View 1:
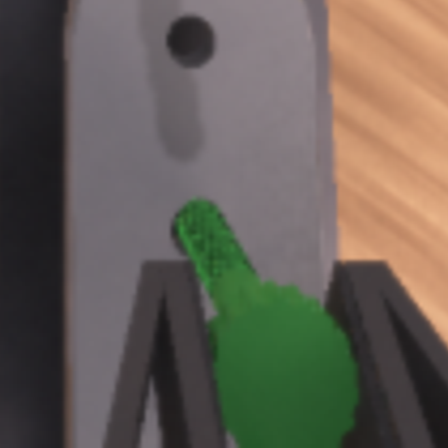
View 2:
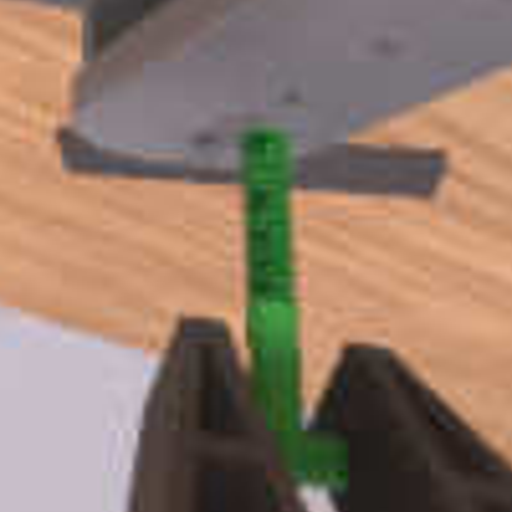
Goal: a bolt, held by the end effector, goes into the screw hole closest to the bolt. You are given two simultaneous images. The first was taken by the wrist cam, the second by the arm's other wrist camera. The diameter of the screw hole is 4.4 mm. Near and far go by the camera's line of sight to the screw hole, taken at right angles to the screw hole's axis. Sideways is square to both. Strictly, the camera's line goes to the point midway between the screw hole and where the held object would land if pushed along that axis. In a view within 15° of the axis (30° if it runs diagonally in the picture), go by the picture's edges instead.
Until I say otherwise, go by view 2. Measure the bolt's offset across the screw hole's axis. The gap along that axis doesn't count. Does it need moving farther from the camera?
No.

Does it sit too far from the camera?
Yes.
